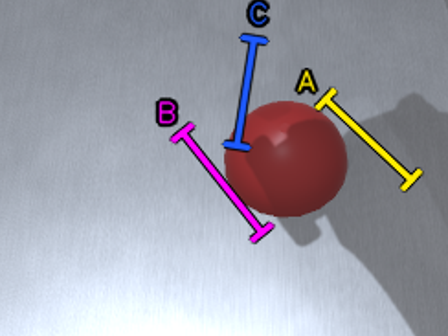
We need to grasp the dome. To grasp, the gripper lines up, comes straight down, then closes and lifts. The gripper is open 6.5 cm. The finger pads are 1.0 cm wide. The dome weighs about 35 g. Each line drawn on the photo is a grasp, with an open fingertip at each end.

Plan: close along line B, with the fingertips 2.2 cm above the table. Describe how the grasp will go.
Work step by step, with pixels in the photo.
Open fingertips: (182, 132) and (261, 232)
Way in: clear.
Between the pads: nothing. They close 1.1 cm to the side of it.
Answer: The fingers miss it, and close on air.
